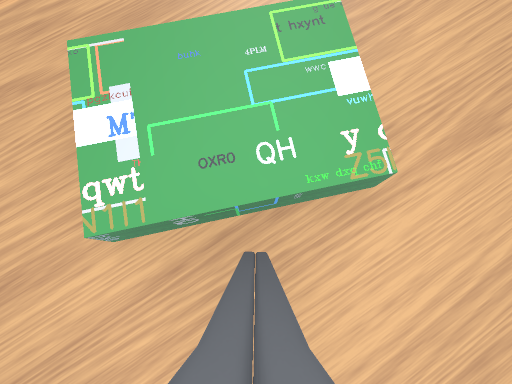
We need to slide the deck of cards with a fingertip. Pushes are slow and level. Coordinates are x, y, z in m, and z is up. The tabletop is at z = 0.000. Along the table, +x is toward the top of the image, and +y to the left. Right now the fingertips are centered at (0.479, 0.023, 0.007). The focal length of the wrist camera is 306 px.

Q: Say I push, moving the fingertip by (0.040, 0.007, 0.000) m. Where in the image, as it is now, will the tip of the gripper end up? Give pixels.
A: (235, 150)

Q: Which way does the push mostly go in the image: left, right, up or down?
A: up

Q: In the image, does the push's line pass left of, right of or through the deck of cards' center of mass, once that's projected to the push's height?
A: Through it

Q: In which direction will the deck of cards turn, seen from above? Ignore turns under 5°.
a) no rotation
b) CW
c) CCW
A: a

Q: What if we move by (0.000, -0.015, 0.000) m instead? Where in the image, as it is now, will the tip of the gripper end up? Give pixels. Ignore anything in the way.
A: (301, 266)
